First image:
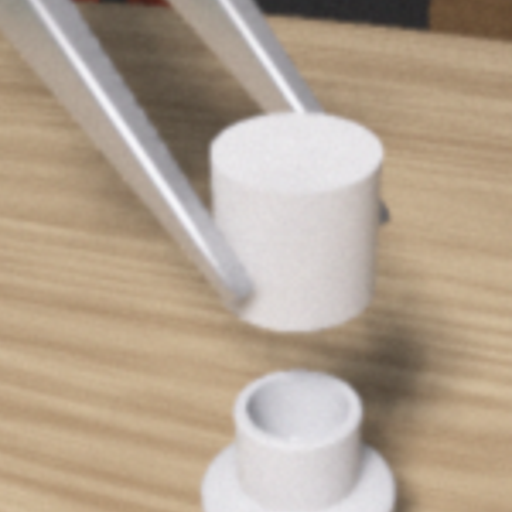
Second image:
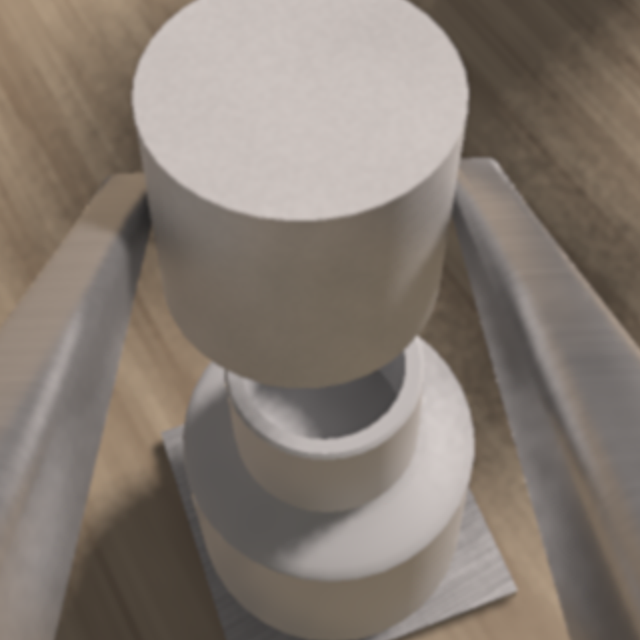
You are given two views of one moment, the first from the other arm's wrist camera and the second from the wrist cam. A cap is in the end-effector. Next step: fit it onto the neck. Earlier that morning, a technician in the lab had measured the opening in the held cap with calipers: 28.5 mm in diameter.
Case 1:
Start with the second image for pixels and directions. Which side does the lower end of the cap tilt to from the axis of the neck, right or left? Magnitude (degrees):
2° left
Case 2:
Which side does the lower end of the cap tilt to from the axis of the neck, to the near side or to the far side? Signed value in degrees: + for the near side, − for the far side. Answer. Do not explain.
2
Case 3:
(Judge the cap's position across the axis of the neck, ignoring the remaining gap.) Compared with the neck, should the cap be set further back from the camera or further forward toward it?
Further back
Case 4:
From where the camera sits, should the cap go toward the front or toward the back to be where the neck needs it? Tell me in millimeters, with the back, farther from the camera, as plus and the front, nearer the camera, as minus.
+2.3 mm
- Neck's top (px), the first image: (297, 406)
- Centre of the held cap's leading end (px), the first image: (296, 284)
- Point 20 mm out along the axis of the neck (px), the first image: (297, 327)
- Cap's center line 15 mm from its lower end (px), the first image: (296, 219)
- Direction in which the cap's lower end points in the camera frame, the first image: [0.00, 0.83, 0.56]
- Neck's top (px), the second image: (323, 361)
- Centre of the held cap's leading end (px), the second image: (300, 265)
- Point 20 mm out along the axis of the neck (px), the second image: (319, 283)
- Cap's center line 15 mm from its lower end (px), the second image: (299, 183)
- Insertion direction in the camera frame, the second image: [0.06, 0.61, 0.79]
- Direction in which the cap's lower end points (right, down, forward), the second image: [0.03, 0.65, 0.76]
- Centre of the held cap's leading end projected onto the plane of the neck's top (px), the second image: (307, 378)
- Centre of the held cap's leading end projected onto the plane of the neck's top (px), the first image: (297, 397)
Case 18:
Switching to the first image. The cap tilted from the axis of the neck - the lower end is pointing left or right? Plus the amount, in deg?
0°
